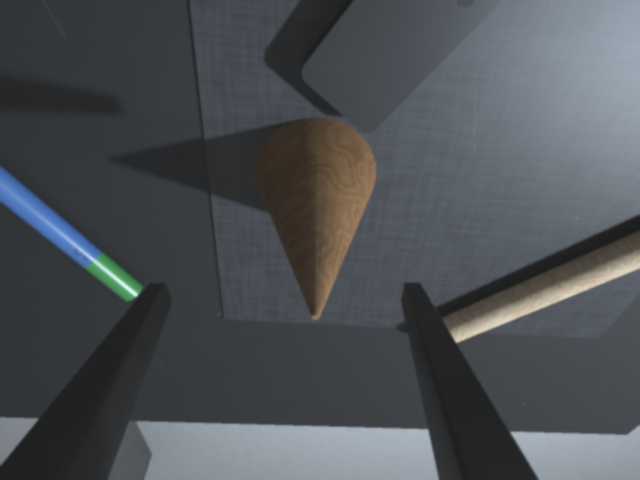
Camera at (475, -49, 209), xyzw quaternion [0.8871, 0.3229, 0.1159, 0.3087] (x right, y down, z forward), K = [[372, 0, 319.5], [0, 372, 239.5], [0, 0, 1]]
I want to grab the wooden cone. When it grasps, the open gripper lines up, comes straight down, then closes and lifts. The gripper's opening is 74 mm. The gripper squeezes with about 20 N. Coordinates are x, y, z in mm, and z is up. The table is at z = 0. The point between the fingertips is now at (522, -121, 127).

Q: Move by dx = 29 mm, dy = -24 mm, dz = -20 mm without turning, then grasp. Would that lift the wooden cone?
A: No
